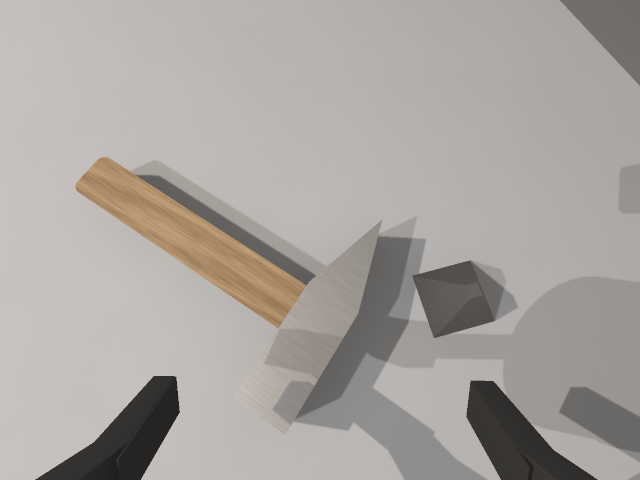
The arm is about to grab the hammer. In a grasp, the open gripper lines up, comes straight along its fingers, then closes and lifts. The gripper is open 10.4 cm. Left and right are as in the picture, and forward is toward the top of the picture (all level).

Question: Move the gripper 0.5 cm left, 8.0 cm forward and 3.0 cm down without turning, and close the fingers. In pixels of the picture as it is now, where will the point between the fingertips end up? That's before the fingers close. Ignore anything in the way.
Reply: [312, 217]

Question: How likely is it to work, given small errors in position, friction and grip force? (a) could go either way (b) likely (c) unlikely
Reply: c

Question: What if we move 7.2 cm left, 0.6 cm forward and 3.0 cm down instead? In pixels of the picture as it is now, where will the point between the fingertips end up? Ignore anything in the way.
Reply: [161, 372]

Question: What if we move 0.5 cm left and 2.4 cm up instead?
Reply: [306, 408]
